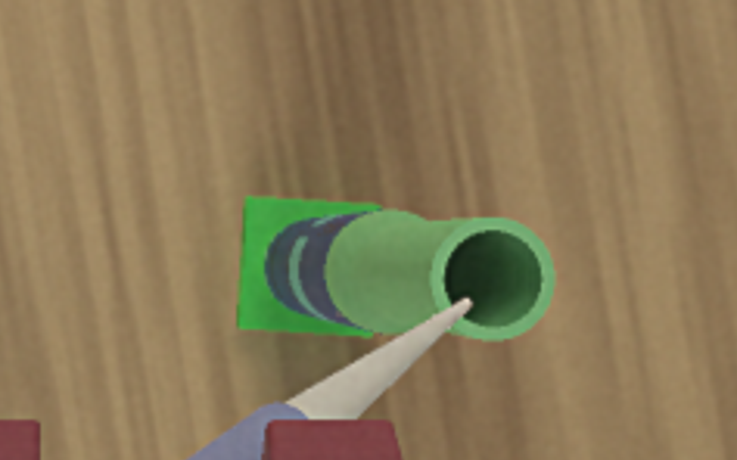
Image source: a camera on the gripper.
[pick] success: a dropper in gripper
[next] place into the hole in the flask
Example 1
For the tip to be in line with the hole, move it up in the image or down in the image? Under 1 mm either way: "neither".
up

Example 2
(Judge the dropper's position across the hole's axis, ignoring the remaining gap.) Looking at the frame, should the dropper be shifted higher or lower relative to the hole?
Higher

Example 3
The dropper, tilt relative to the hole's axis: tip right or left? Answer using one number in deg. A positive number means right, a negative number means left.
31

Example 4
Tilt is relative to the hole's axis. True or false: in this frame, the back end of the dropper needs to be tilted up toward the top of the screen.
True

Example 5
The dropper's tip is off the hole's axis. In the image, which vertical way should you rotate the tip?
Down

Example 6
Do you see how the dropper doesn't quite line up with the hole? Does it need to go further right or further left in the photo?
It needs to go further right.

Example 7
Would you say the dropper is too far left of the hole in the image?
Yes
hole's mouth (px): [492, 278]
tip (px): [466, 303]
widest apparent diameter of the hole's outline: 98 px
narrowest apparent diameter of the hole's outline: 97 px
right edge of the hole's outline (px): [541, 278]
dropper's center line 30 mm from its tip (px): [360, 384]
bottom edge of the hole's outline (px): [492, 327]
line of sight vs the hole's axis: 14 degrees
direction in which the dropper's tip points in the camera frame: [0.53, -0.22, 0.82]
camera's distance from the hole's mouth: 21.4 cm
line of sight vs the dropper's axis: 24 degrees
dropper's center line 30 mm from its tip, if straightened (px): [542, 313]
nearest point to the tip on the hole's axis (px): [521, 280]
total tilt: 34 degrees
